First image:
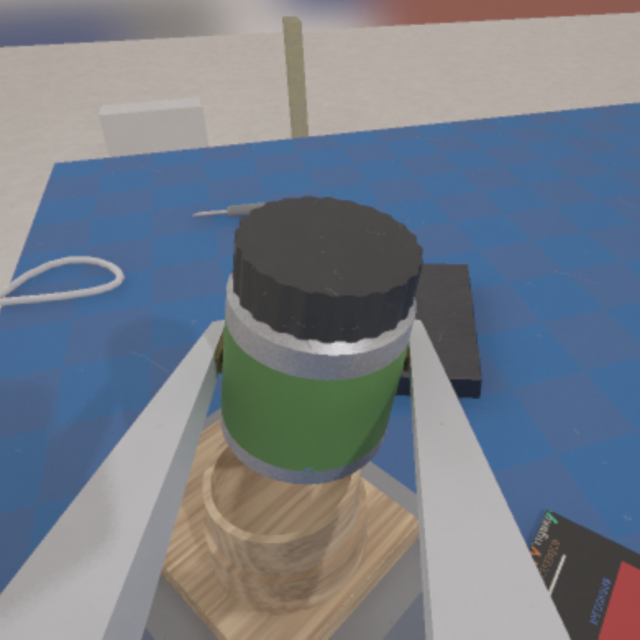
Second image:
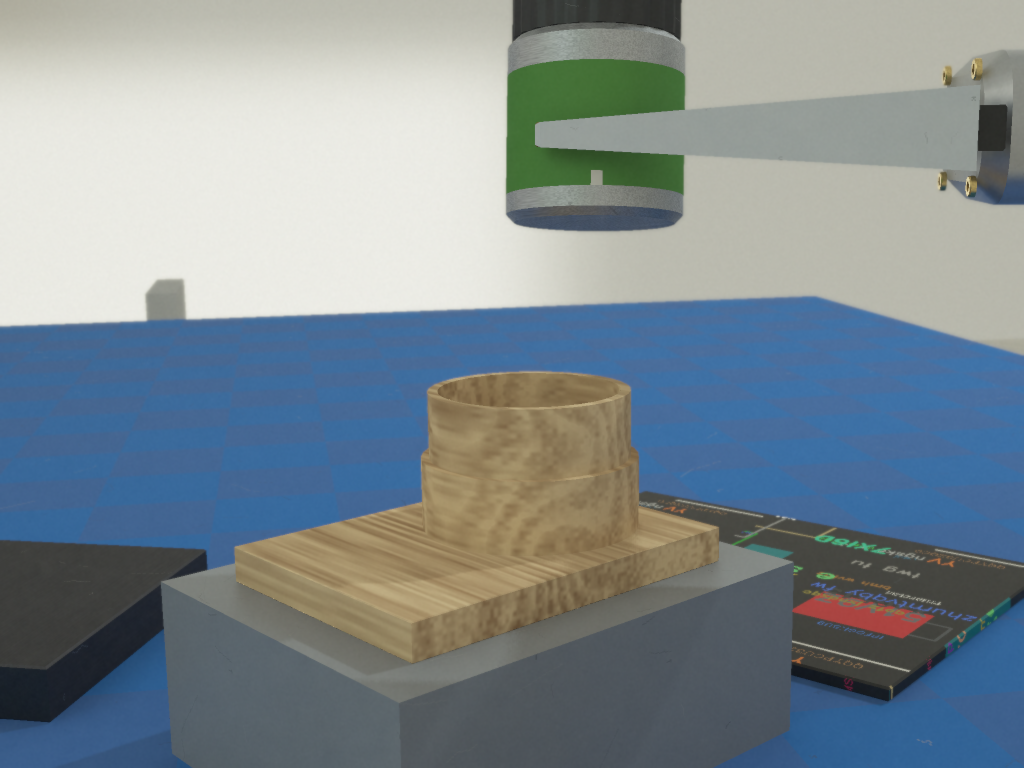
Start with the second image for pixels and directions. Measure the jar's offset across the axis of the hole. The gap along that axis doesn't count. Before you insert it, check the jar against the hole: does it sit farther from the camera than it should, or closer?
Farther
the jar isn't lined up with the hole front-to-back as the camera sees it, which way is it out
back, away from the camera
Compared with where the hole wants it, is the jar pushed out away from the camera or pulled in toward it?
Pushed out
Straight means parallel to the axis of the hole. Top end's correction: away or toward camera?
toward
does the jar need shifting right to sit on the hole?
no
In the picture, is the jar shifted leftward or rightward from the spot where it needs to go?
It's shifted rightward.
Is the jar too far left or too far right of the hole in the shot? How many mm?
Right, 16 mm
